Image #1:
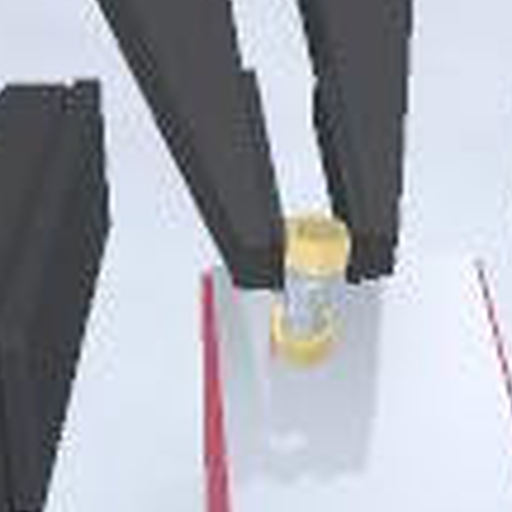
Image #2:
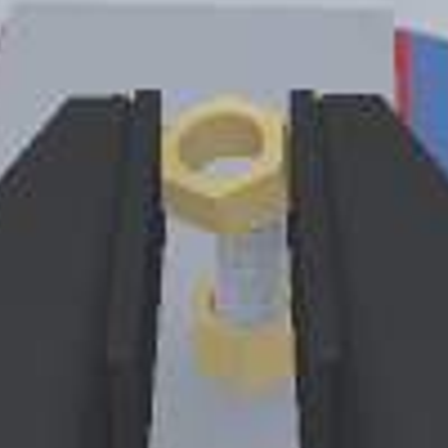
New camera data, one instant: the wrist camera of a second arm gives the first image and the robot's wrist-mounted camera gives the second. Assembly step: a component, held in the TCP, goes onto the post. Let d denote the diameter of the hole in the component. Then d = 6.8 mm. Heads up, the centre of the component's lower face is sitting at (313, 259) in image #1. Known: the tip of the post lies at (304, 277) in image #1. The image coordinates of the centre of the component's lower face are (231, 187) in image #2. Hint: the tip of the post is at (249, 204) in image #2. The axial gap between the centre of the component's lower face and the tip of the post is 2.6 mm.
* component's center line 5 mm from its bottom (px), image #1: (317, 231)
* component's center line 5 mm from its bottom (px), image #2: (221, 145)
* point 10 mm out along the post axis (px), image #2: (249, 101)
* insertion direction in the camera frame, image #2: [0.03, 0.84, 0.54]
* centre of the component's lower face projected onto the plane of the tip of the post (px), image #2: (231, 213)
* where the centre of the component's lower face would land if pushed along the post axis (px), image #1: (312, 270)

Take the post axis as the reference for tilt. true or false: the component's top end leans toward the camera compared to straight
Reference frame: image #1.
false

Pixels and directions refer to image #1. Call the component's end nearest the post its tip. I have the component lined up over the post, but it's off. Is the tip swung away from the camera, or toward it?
Toward the camera.

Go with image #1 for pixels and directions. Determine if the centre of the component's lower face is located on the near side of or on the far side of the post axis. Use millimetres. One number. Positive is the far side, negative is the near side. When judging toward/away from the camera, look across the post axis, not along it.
1.4

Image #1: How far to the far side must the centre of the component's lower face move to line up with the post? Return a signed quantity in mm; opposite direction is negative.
-1.4

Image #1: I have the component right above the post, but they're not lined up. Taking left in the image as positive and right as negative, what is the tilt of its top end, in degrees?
-6°
